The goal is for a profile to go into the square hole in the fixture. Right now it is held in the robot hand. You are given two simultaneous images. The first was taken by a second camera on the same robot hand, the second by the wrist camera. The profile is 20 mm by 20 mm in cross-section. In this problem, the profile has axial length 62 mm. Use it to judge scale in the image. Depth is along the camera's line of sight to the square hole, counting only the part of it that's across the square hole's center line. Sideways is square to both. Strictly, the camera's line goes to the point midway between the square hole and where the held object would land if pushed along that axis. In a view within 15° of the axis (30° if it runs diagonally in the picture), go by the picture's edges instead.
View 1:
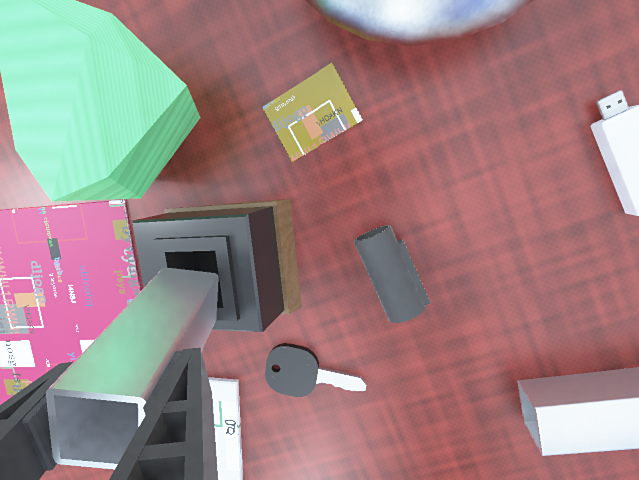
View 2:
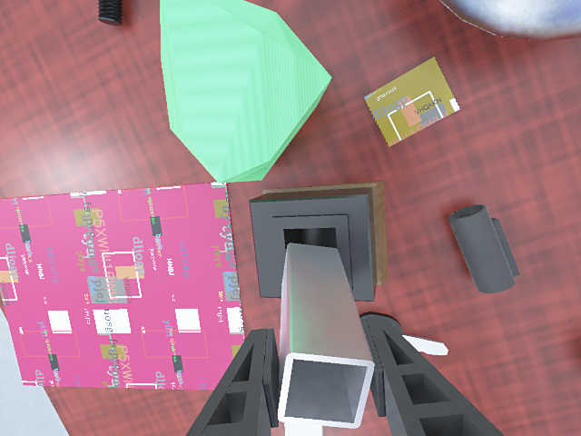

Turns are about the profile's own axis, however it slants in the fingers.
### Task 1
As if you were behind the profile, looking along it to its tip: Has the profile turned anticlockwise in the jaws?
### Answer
No

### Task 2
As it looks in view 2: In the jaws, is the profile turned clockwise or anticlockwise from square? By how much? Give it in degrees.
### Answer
Clockwise, 14.5°

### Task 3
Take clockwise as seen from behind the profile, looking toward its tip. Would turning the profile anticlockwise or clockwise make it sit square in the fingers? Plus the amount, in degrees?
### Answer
Anticlockwise, 14.5°

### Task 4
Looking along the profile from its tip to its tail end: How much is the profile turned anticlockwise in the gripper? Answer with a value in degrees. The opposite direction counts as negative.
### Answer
14.5

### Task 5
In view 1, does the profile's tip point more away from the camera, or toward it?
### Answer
Away
